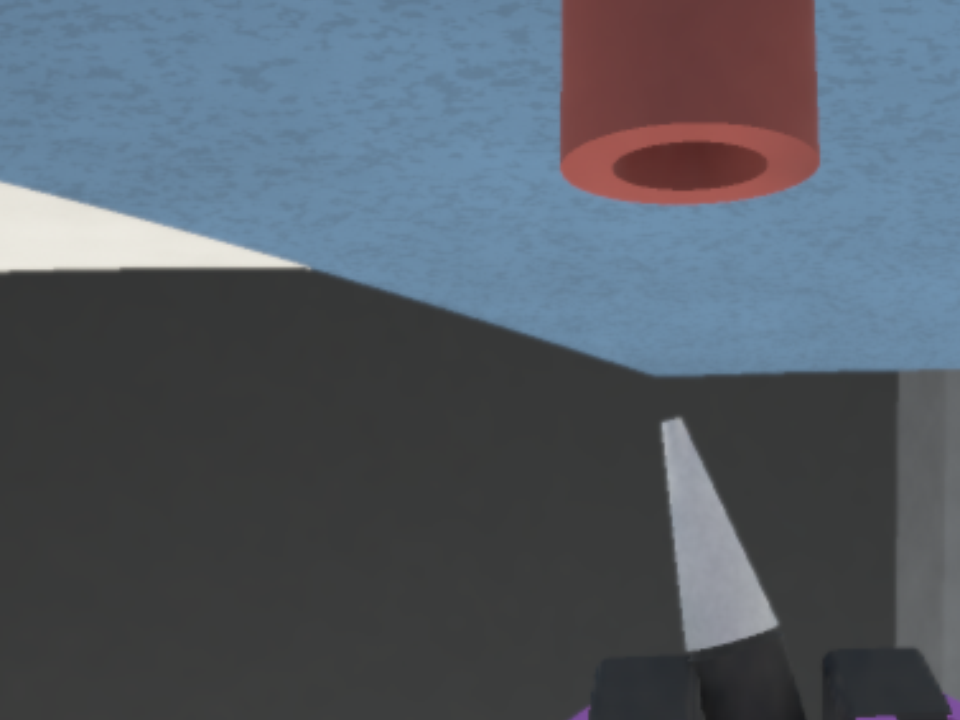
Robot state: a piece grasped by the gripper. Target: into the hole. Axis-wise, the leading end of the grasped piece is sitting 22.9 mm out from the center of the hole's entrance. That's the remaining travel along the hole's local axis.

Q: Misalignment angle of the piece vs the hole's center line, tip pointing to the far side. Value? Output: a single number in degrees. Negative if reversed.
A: -5
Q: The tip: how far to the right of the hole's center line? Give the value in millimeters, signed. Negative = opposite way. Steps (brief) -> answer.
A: Tip at (671, 420), hole at (690, 167)
Gap along the axis ≈ 22.9 mm
Pushed straight in, it lands at (666, 176)
Its miss has a component of 23.9 px left
Scale that way ≈ 11.13 px/mm
Offset = 23.9 / 11.13 = 2.1 mm
=> -2.1
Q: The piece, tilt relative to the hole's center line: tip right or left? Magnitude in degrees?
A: 14° left
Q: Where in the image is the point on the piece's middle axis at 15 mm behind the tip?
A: (716, 582)
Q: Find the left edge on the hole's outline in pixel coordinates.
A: (612, 169)
